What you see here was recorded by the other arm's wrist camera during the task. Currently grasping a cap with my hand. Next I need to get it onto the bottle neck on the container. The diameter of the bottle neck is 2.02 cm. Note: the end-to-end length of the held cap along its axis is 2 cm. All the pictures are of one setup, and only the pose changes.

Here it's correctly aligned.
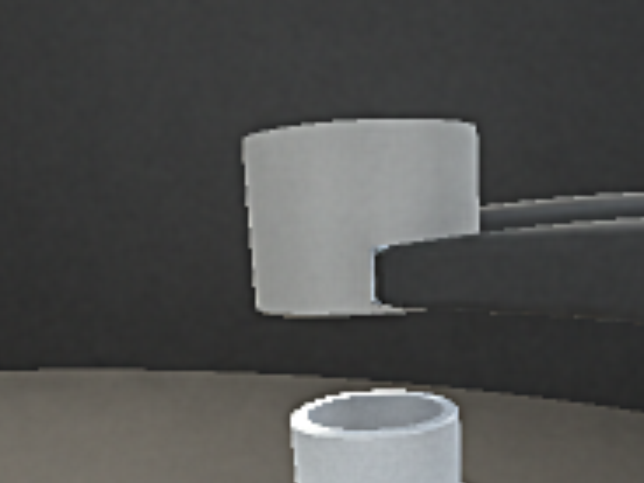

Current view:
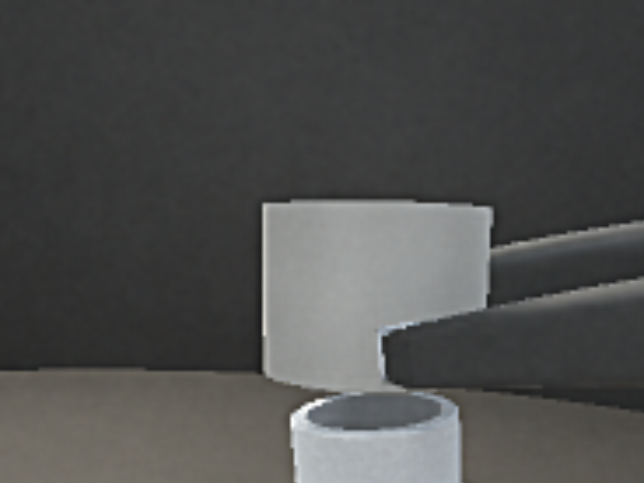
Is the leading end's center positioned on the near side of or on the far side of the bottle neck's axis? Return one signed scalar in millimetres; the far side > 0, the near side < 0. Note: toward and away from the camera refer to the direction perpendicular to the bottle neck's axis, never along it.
-0.1

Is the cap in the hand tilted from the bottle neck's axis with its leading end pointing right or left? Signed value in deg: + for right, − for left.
-4
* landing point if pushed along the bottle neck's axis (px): [375, 410]

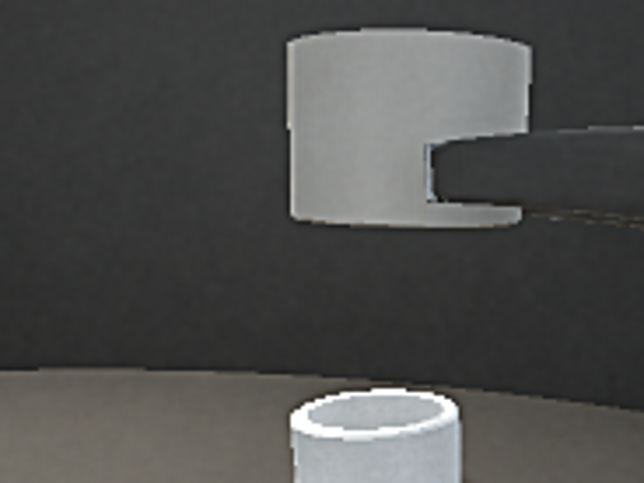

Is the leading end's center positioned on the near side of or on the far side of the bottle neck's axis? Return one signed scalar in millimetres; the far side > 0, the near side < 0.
-0.1

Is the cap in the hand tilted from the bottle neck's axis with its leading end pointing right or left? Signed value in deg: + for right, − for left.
-4
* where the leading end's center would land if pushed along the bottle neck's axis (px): [413, 408]

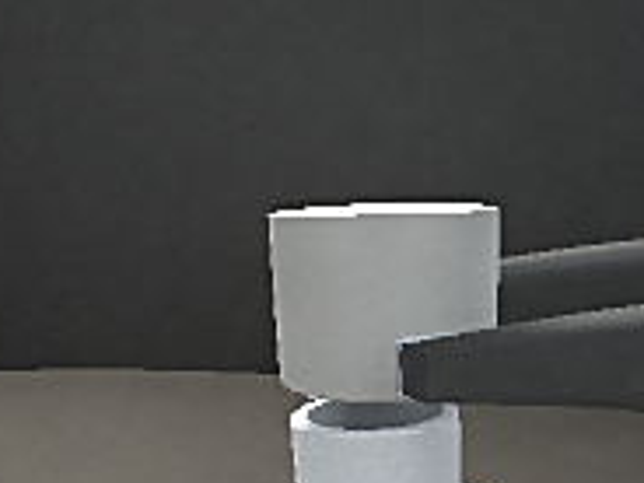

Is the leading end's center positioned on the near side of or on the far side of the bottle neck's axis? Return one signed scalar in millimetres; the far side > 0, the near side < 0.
+0.9

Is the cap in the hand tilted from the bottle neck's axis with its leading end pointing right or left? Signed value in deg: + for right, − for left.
-1
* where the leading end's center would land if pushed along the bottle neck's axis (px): [390, 407]

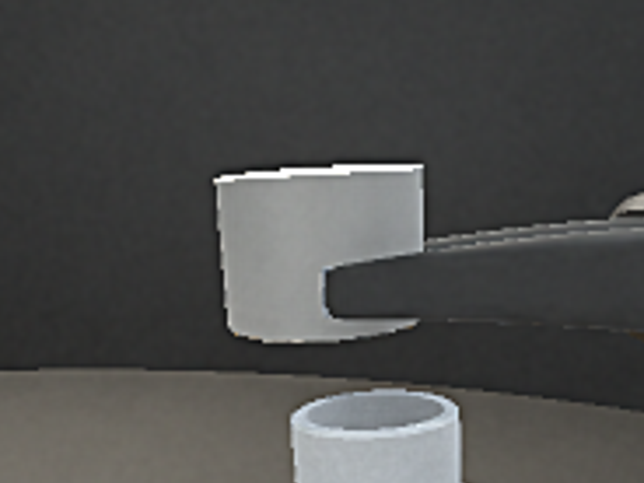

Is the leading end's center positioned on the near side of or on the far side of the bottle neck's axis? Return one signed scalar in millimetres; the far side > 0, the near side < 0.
+12.9

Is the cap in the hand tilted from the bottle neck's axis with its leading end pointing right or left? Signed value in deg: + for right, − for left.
-1
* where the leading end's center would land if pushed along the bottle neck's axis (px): [331, 388]

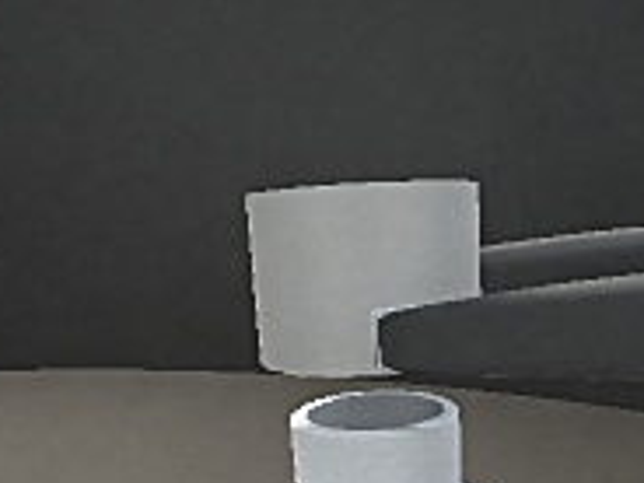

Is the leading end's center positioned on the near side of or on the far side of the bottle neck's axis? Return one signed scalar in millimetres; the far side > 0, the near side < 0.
-0.1

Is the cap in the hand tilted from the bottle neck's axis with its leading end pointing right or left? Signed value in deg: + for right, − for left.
0
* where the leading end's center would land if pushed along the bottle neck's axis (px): [374, 410]

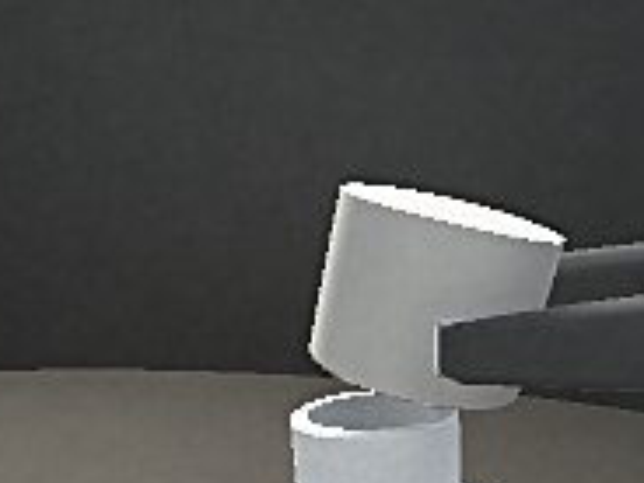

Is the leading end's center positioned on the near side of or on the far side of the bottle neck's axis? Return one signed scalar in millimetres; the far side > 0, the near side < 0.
+2.1

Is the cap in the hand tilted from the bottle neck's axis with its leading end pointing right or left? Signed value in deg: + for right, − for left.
-15
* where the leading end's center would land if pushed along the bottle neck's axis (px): [415, 403]
